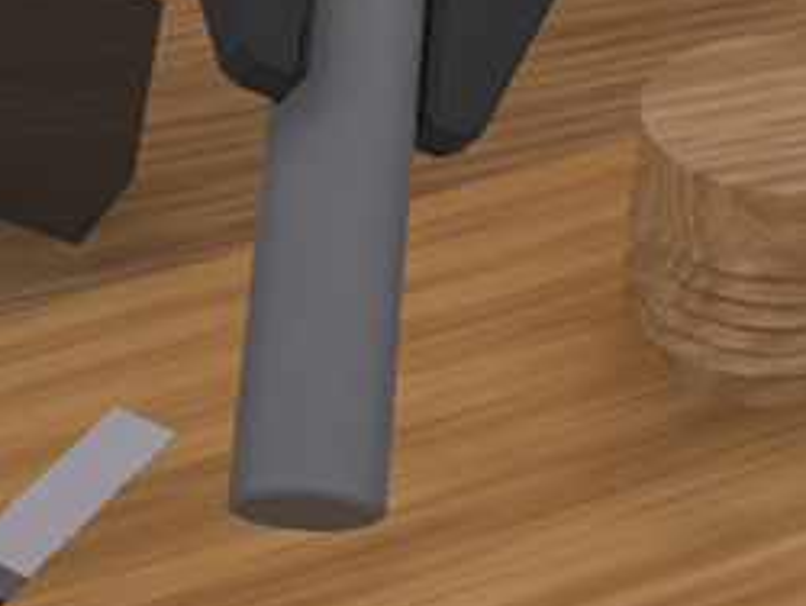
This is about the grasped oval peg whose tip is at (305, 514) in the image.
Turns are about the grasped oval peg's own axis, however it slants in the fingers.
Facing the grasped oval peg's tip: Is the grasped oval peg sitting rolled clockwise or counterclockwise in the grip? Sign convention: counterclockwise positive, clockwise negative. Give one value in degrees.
+32
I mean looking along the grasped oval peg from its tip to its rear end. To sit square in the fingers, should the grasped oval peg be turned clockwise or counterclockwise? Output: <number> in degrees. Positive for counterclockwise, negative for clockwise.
-32
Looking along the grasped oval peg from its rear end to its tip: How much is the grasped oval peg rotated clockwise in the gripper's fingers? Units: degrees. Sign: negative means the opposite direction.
+32
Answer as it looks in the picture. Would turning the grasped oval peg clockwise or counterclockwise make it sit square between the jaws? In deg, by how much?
32° clockwise
